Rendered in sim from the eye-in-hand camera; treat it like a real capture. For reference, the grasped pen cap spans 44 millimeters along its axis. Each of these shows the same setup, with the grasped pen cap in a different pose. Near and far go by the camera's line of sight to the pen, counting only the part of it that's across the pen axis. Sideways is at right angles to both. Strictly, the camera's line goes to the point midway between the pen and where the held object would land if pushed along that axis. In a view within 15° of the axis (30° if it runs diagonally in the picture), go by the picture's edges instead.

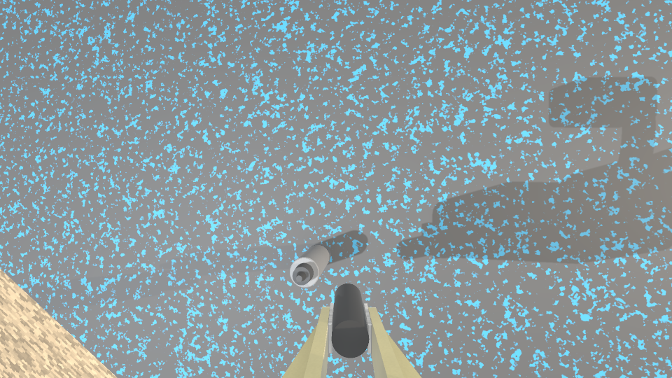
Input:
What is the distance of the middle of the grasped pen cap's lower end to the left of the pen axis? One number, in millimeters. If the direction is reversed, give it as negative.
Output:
-31.5
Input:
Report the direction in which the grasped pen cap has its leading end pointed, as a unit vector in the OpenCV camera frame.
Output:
[0.02, 0.01, 1.00]

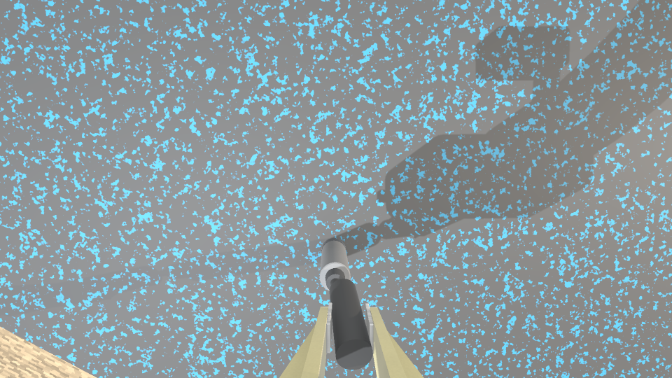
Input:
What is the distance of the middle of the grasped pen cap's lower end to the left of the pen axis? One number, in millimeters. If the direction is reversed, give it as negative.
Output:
-4.1
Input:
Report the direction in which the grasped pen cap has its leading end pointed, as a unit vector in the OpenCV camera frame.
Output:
[-0.09, -0.24, 0.97]

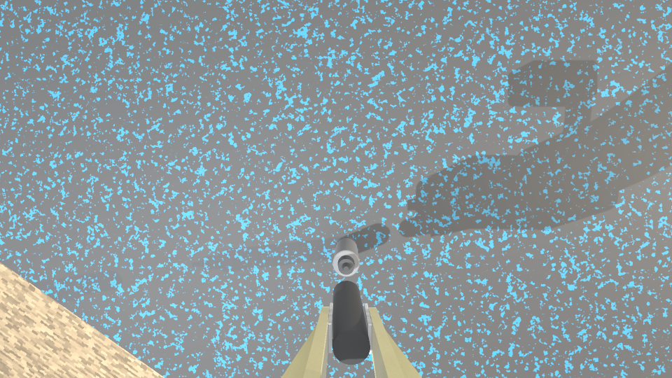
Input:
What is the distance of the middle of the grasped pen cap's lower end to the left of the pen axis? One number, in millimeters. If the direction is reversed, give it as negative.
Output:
-0.2
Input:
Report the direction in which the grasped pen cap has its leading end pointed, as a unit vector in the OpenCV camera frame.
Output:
[-0.01, -0.12, 0.99]

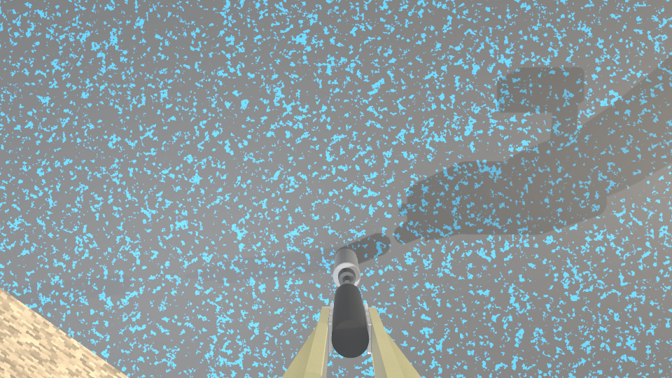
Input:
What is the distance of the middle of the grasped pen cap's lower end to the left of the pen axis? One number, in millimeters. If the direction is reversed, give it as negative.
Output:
0.0
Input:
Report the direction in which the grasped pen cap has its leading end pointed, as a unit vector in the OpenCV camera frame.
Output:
[0.02, 0.01, 1.00]

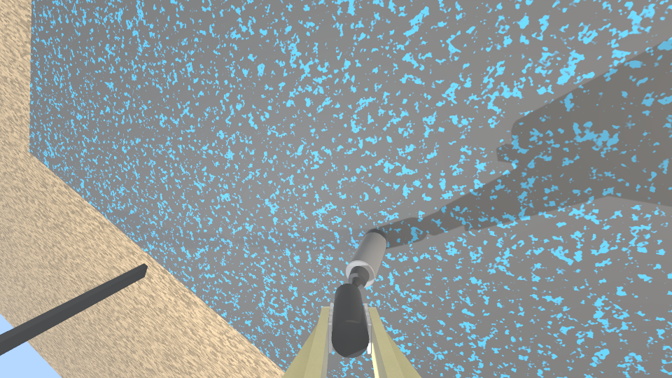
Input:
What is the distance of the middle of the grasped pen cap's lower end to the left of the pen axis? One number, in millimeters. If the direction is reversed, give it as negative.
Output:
1.0
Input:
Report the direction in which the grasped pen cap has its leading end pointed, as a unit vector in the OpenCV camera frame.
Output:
[0.02, 0.01, 1.00]

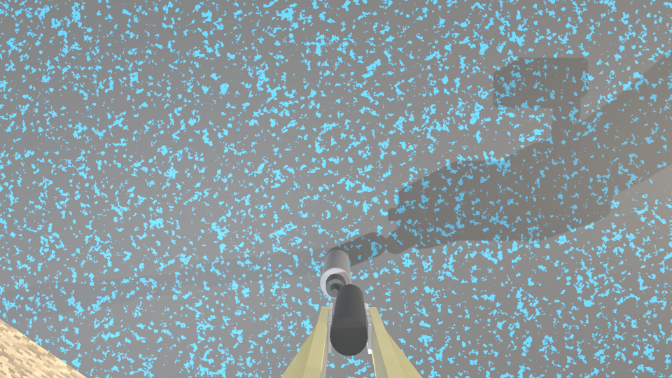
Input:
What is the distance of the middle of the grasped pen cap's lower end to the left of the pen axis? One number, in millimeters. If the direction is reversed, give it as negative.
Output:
-8.9
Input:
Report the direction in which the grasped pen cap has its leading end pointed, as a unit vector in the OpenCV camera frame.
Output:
[0.07, 0.05, 1.00]

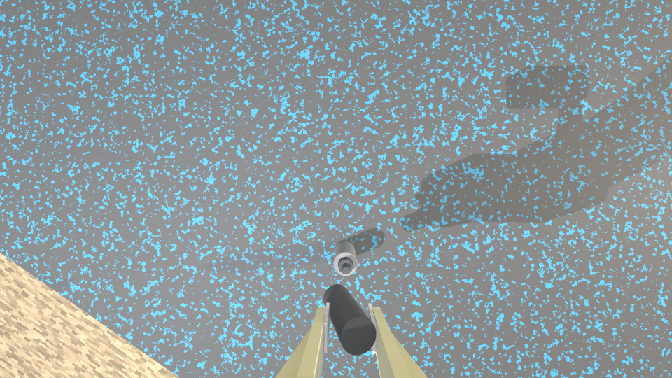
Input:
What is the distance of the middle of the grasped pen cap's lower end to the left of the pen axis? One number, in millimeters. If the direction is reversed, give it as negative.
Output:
6.4
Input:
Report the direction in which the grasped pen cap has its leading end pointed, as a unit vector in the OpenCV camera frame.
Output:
[-0.21, 0.04, 0.98]
